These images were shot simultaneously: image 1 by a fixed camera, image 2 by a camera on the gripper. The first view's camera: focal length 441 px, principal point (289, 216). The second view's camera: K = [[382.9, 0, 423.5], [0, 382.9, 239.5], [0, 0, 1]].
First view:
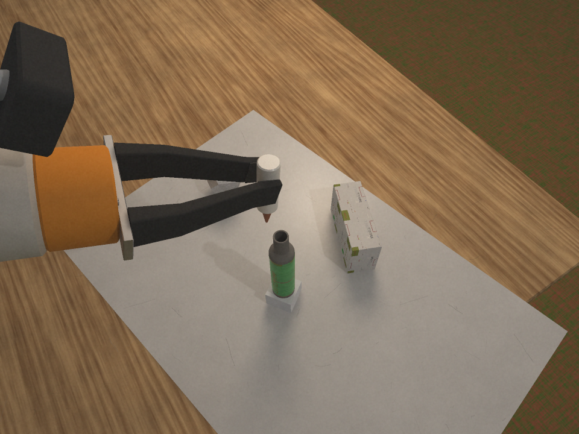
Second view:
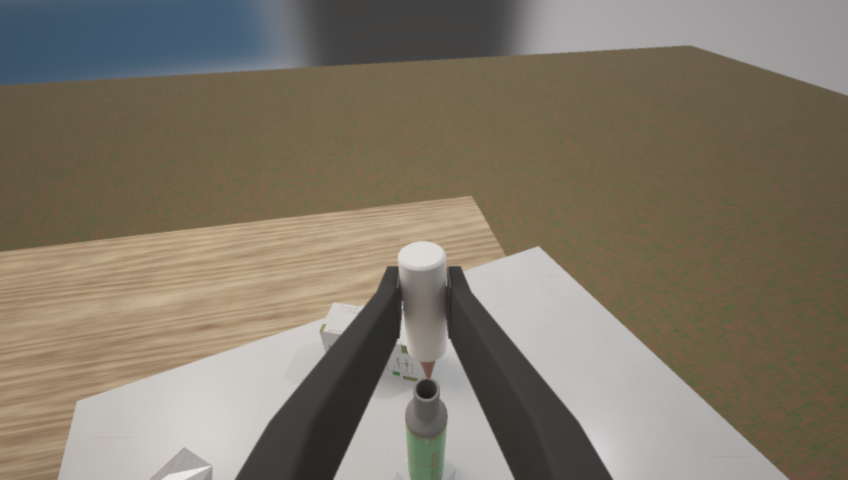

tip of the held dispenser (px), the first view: (266, 221)
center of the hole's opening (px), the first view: (280, 236)
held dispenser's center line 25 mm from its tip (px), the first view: (267, 203)
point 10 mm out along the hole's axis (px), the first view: (280, 230)
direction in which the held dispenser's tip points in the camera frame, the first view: [-0.06, 0.62, 0.78]
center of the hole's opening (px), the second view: (426, 388)
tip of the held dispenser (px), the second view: (428, 376)
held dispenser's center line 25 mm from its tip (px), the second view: (426, 341)
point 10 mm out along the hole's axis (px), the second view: (426, 379)
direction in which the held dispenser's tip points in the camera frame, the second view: [0.04, 0.83, 0.56]
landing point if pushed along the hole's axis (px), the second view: (428, 411)
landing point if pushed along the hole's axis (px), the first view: (268, 241)
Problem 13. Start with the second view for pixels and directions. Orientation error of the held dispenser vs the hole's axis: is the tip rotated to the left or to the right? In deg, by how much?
3° right
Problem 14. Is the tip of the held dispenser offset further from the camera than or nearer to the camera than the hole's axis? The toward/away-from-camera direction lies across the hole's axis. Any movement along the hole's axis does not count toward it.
nearer
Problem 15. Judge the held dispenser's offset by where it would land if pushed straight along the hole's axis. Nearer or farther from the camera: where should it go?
farther
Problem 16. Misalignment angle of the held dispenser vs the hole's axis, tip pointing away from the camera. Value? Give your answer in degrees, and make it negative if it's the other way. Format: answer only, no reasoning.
-5
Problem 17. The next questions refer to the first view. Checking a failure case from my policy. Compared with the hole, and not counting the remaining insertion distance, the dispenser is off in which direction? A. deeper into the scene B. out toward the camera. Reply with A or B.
B
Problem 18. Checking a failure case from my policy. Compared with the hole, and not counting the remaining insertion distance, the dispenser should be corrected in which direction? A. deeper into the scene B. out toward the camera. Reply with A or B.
A
